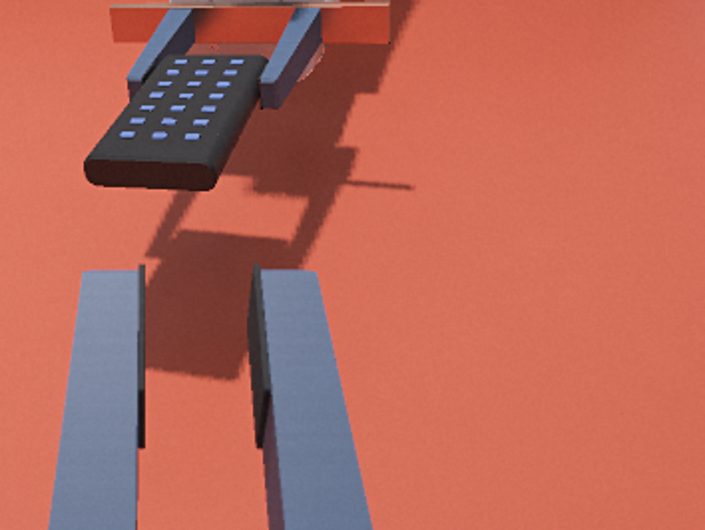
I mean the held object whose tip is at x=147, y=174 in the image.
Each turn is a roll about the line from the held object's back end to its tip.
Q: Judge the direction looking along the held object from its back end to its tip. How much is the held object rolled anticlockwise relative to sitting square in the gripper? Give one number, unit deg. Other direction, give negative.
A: 0
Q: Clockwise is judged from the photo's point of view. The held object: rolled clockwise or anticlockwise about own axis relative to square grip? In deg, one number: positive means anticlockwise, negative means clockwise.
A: 0
